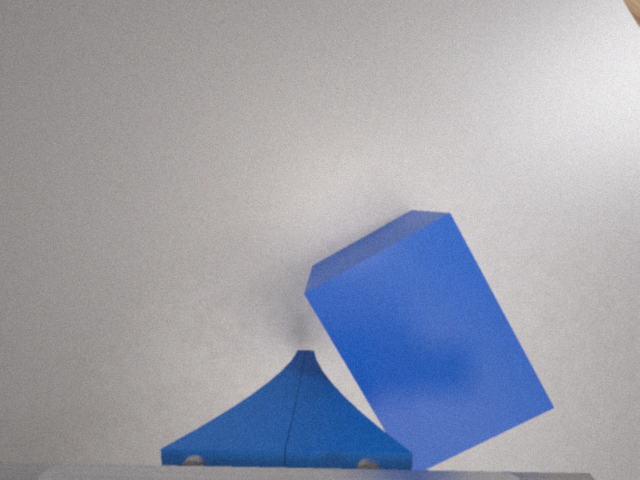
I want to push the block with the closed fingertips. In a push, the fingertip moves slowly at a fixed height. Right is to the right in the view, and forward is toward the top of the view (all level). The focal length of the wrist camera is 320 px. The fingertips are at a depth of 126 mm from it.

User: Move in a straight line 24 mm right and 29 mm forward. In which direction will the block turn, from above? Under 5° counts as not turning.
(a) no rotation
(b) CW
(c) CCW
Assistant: b

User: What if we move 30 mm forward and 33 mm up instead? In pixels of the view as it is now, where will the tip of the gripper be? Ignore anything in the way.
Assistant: (297, 325)
